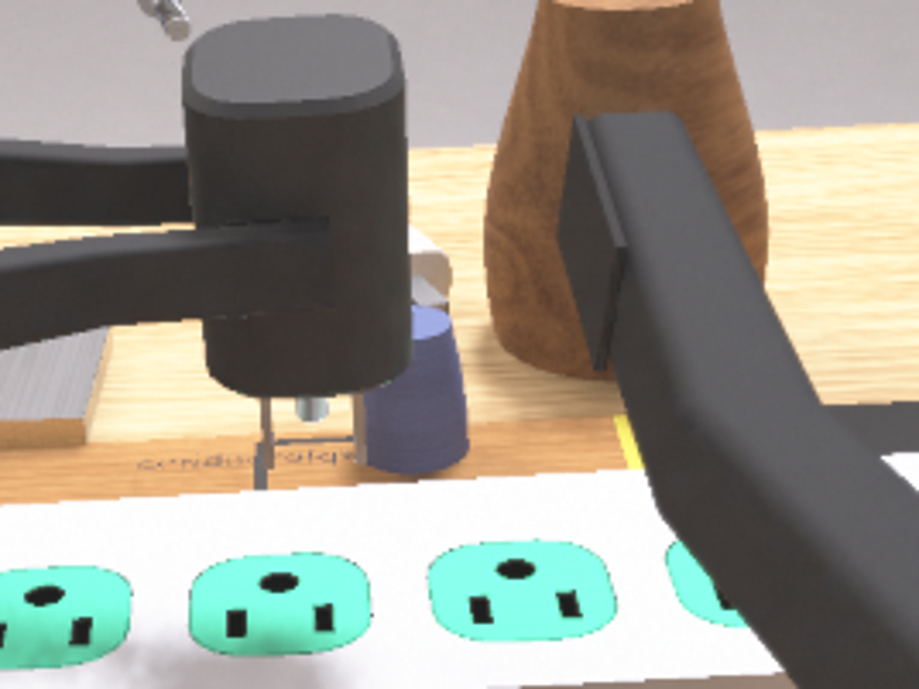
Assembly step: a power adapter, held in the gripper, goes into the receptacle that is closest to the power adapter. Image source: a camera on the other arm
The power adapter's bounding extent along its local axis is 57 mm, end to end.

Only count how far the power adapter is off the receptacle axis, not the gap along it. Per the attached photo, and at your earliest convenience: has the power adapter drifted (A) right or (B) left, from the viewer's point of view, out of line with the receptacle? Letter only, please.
A

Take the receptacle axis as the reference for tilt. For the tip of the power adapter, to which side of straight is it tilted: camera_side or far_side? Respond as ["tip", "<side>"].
["tip", "far_side"]

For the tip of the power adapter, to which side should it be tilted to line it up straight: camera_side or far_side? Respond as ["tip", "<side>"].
["tip", "camera_side"]
